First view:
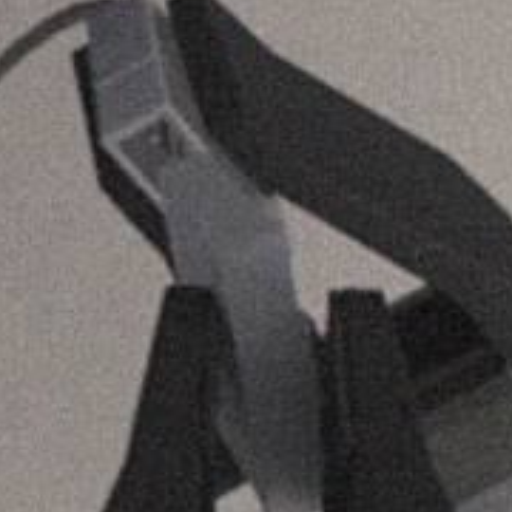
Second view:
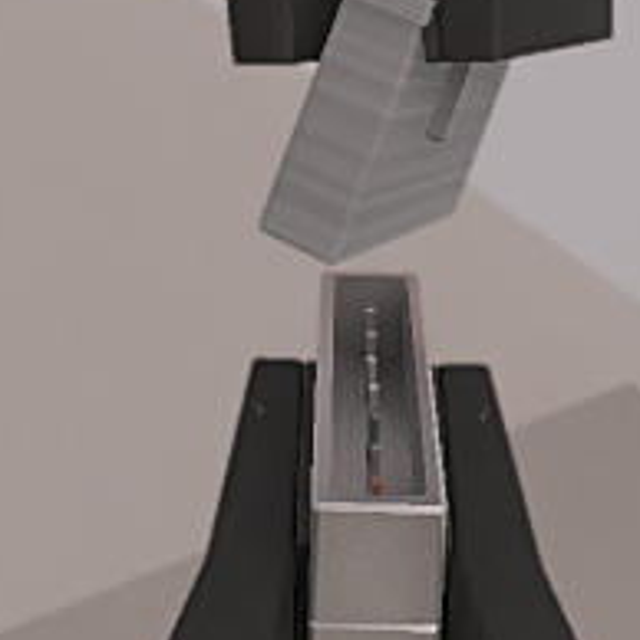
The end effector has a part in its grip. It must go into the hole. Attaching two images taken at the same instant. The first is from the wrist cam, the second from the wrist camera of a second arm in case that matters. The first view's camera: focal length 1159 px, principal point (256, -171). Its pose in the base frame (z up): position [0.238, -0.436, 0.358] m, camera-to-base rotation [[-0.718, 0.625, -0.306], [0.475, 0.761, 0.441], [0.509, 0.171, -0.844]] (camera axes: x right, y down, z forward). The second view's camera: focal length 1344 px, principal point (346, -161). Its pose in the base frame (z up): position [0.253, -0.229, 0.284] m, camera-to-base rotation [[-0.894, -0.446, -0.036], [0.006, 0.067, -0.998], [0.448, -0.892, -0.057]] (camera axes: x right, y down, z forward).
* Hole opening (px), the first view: (204, 205)
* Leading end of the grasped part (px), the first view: (206, 280)
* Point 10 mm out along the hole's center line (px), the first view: (218, 269)
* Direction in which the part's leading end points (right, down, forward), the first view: [-0.39, -0.17, 0.90]
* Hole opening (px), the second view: (374, 369)
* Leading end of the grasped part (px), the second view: (366, 221)
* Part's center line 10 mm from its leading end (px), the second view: (408, 109)
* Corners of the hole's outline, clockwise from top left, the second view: (334, 274), (407, 277), (427, 496), (330, 493)
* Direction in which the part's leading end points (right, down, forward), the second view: [-0.35, 0.94, -0.02]
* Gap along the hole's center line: 12.2 mm
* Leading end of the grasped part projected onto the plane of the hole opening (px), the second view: (361, 357)
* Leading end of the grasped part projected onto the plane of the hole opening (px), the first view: (190, 201)
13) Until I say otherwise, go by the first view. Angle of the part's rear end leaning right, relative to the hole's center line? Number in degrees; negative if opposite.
13.9
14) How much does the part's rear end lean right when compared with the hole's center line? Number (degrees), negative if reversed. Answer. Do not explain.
13.9
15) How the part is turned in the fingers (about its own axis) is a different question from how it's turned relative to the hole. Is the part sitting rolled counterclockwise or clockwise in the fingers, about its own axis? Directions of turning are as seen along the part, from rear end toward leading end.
Counterclockwise
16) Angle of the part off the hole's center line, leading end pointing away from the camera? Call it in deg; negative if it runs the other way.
16.1
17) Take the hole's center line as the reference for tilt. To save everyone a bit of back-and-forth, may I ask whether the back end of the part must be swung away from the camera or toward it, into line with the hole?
Away
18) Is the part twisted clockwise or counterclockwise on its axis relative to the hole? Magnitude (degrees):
Clockwise, 23.4°
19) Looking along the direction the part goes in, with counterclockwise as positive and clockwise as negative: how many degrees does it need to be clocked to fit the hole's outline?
23.4°
